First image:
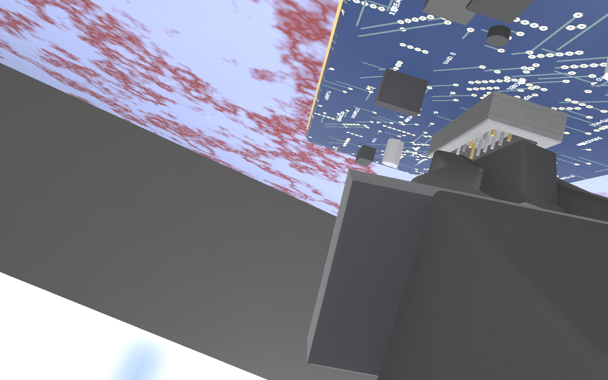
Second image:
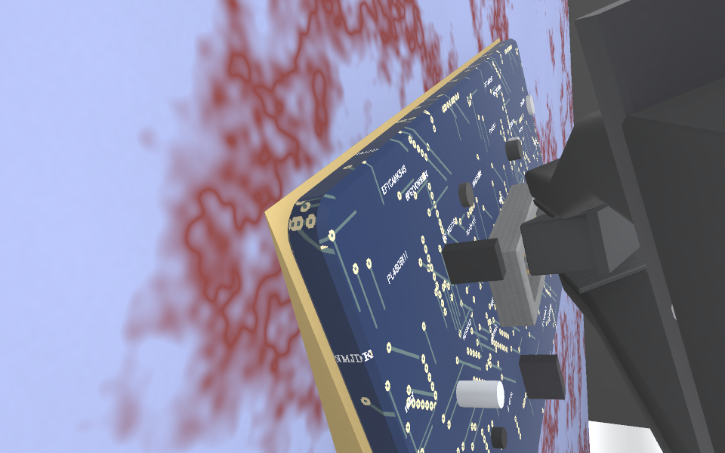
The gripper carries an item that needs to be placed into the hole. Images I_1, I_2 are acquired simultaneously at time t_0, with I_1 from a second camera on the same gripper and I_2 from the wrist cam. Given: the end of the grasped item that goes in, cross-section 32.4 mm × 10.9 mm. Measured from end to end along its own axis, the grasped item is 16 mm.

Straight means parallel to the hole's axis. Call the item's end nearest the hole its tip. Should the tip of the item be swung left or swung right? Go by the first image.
It should be swung right.
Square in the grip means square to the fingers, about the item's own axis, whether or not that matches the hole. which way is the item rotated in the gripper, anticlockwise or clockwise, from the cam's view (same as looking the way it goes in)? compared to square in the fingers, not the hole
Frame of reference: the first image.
clockwise
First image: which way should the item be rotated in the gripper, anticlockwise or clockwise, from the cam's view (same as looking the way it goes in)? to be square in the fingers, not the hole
anticlockwise
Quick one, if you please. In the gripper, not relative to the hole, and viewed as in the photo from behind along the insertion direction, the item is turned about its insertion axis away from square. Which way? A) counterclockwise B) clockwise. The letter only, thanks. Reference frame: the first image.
B
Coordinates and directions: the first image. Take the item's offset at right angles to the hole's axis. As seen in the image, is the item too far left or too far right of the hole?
Too far right
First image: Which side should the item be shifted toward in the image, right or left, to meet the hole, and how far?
Left, 2 mm
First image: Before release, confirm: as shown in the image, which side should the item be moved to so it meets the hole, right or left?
Left
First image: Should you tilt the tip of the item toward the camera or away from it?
toward
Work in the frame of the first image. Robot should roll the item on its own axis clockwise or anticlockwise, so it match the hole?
anticlockwise
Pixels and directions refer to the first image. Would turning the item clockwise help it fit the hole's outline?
No.
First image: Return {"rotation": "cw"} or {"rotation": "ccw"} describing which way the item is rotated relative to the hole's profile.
{"rotation": "cw"}
